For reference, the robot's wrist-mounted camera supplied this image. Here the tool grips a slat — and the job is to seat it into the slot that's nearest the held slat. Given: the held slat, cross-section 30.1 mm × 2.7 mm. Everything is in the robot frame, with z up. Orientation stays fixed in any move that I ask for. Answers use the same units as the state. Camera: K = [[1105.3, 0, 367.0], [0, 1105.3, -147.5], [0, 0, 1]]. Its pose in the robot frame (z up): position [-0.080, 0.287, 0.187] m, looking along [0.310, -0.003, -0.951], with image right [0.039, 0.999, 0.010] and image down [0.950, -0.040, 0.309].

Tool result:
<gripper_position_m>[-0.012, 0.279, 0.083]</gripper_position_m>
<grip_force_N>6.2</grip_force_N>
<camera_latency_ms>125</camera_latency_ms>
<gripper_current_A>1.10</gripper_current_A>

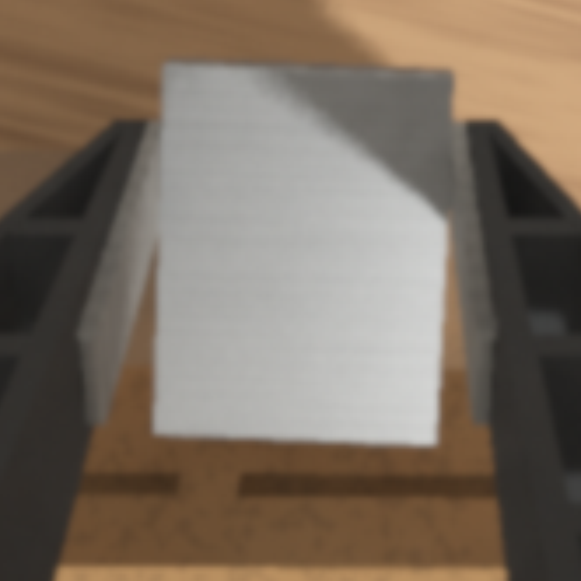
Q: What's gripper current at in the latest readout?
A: 1.10 A

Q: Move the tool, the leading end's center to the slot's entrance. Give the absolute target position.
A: [-0.004, 0.287, 0.082]
